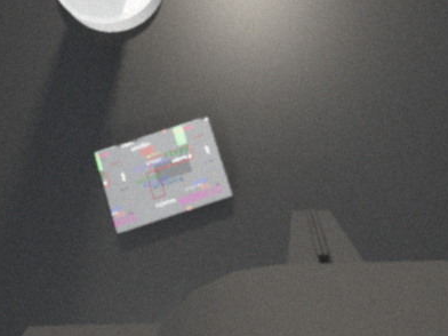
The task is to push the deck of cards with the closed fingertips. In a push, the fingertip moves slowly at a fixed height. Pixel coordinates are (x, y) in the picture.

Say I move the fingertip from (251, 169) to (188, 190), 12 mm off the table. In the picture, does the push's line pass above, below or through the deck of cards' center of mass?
Below it

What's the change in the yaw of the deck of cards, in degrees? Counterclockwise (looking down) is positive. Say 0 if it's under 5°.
-24
